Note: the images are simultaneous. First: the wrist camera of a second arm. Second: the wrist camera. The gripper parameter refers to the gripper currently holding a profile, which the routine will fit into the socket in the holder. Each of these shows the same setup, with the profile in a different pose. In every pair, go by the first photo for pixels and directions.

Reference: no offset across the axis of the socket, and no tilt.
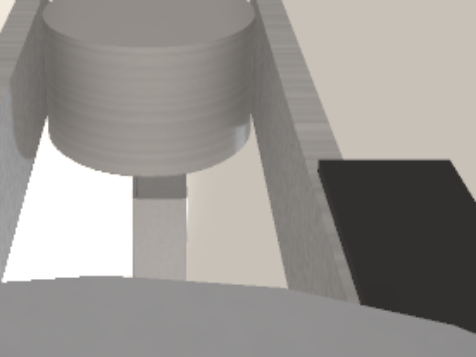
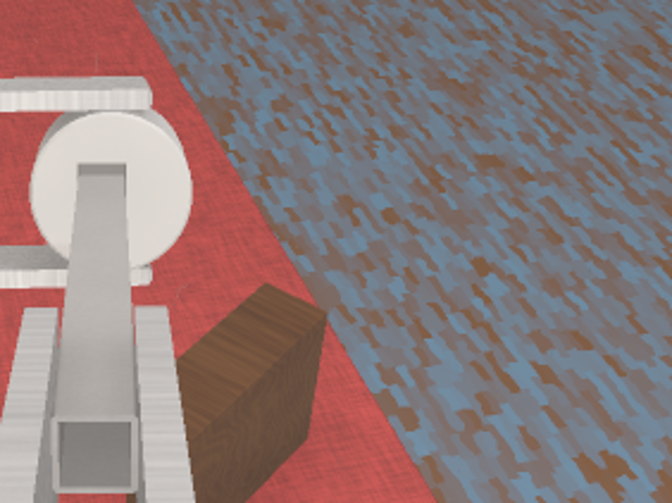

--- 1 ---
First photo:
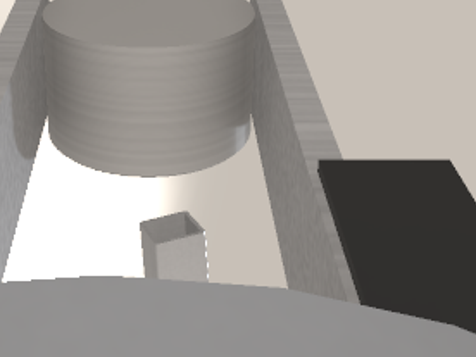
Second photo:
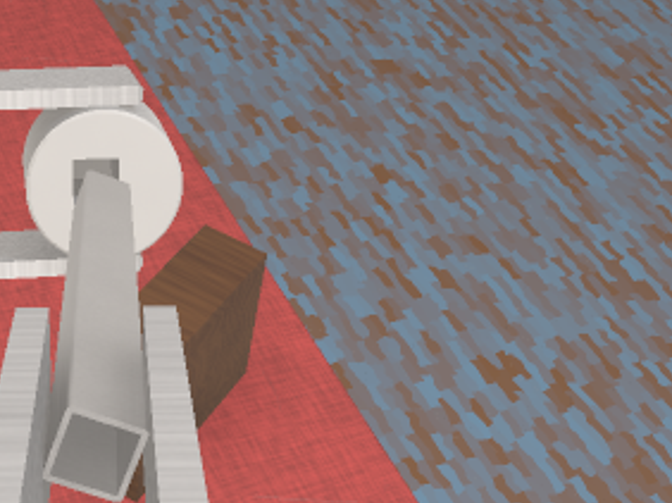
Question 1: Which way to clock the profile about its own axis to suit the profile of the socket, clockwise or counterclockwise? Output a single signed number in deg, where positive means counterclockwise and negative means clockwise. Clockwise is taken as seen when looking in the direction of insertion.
20
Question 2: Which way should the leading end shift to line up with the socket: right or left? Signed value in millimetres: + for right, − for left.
-2
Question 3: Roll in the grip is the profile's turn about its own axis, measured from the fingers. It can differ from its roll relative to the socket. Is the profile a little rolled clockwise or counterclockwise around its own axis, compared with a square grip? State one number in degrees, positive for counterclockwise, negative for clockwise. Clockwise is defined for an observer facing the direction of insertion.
-20
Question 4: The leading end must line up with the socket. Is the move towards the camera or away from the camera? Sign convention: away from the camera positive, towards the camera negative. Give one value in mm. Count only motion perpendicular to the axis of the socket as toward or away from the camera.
0
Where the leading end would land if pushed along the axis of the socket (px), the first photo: x=172, y=135
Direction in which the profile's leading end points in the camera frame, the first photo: [-0.08, -0.96, -0.26]

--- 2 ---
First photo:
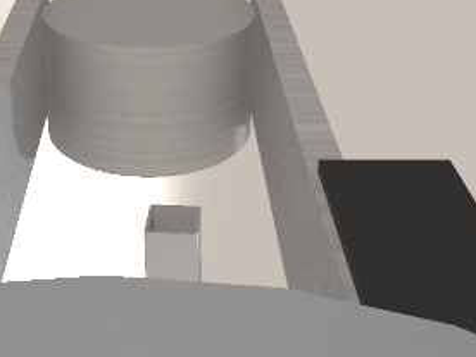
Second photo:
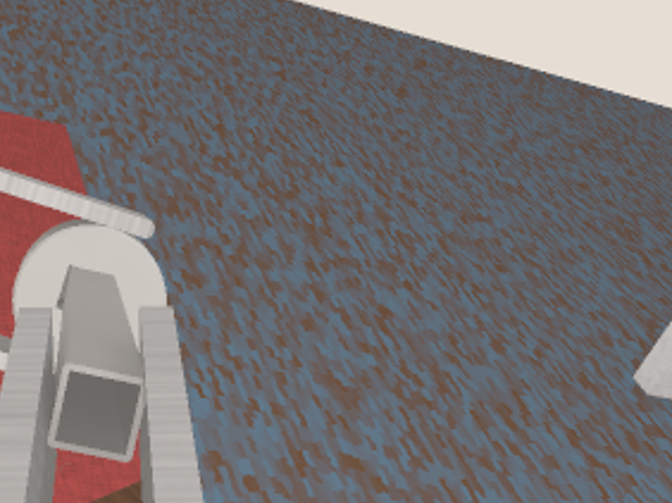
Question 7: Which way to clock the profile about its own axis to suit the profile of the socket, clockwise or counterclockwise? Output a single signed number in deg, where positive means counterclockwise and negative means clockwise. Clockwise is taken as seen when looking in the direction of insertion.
-6
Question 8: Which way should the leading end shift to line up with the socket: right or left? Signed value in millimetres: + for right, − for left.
-3
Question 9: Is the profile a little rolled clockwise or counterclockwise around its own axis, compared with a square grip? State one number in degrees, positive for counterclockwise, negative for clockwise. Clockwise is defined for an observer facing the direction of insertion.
-13
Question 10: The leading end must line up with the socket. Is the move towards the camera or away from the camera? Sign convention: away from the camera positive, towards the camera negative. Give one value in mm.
0
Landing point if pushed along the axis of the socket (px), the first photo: x=173, y=134
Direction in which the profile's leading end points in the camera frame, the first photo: [-0.02, -0.94, -0.33]

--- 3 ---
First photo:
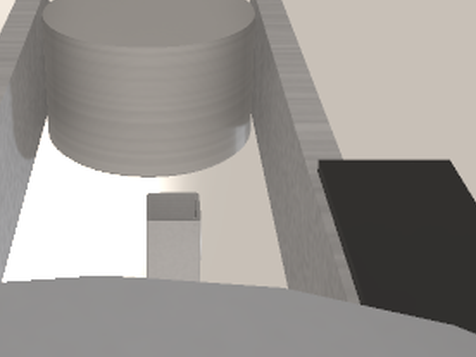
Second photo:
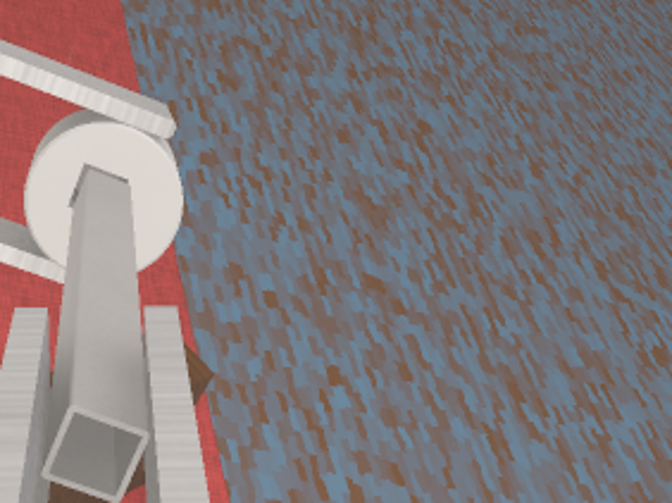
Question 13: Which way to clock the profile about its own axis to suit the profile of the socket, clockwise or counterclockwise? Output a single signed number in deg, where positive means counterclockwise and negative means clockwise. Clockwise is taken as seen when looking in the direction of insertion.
0
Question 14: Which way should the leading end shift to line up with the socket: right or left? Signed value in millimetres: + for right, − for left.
-3
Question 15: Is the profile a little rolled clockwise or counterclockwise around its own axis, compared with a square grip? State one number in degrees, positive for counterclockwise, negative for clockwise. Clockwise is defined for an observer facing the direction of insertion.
-22
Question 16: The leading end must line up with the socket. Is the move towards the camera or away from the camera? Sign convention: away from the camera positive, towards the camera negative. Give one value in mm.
0
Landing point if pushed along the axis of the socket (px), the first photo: x=173, y=134
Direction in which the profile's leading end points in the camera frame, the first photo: [0.00, -0.94, -0.35]

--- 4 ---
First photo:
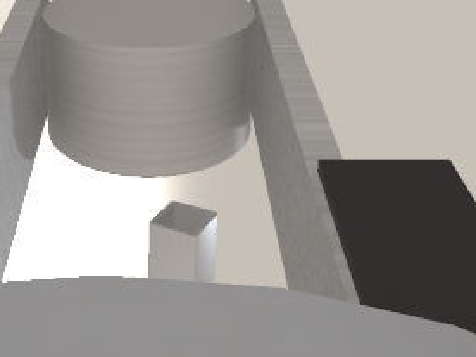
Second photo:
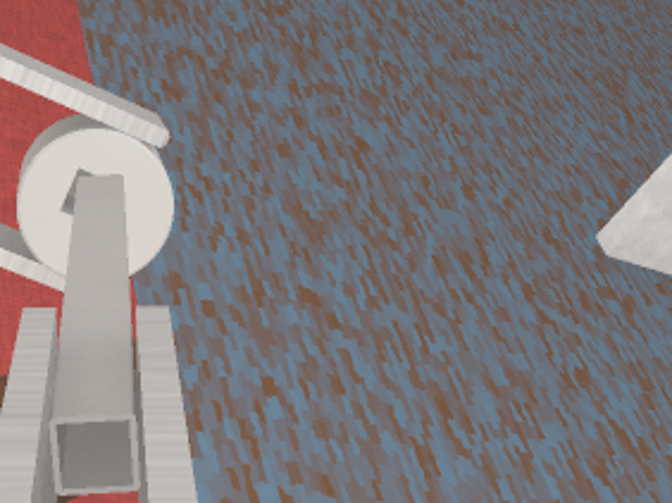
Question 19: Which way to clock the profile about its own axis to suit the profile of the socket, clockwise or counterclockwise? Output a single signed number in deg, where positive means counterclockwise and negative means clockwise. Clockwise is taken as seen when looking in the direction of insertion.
-28
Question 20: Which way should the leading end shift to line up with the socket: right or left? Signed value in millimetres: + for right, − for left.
-5
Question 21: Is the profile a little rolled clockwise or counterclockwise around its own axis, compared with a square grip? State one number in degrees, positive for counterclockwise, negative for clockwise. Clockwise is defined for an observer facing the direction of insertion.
3
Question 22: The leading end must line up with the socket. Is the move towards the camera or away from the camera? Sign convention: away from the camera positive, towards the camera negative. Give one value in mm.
0
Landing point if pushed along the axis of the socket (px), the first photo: x=184, y=134
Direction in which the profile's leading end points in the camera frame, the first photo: [0.02, -0.95, -0.31]
